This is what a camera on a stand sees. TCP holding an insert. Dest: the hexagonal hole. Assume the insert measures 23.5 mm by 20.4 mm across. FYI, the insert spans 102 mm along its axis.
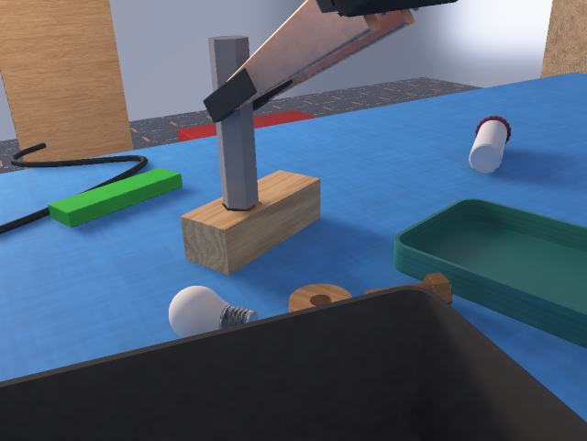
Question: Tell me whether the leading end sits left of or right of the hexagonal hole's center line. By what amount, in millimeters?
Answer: left, 0.6 mm
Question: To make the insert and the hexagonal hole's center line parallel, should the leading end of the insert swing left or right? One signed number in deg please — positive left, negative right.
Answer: 0
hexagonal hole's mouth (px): (241, 203)
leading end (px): (240, 202)
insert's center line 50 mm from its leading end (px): (235, 126)
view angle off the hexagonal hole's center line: 68°
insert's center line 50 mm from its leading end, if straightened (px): (234, 126)
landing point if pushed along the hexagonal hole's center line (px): (240, 204)
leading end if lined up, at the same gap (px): (241, 202)
